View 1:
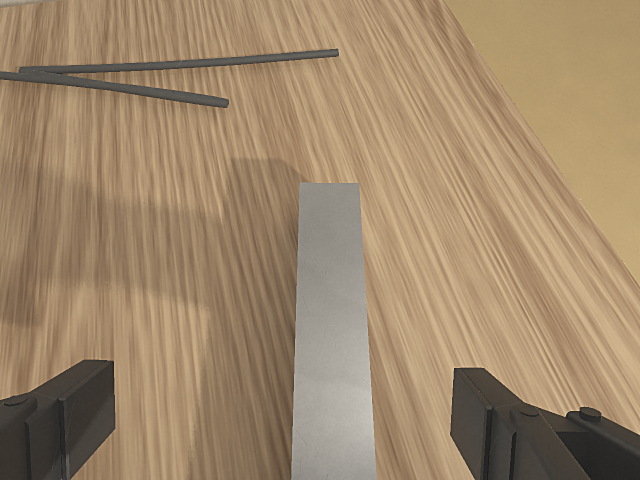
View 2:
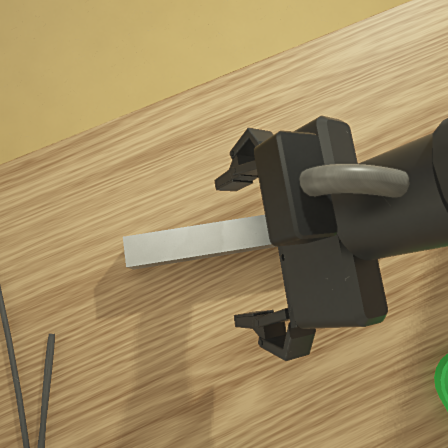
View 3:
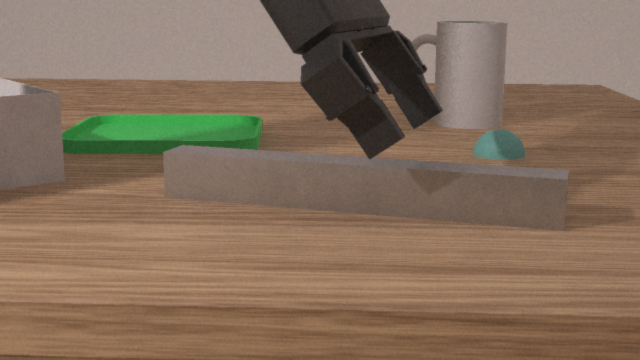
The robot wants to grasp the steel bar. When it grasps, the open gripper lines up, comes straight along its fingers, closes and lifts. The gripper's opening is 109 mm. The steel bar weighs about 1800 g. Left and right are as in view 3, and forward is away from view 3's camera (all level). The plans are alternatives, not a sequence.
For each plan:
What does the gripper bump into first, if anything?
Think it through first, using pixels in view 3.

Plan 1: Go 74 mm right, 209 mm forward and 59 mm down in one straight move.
Path of the gripper's tip: (410, 132) to (466, 160)
Height above the table: 49 mm to -11 mm
After 42 mm, a finger hits the steel bar at (387, 164).
Answer: The steel bar

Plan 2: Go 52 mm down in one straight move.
Path of the gripper's tip: (410, 132) to (407, 210)
Height above the table: 49 mm to -3 mm
After 43 mm, a finger hits the table at (368, 230).
Answer: The table
